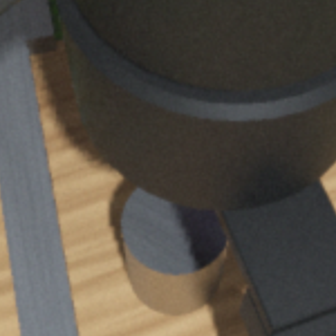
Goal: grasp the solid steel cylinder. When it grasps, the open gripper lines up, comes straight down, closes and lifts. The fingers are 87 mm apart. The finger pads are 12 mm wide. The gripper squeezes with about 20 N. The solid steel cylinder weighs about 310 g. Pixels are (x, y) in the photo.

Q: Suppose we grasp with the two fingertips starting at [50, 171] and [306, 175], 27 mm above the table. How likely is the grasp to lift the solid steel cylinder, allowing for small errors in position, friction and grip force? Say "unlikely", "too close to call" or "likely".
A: unlikely
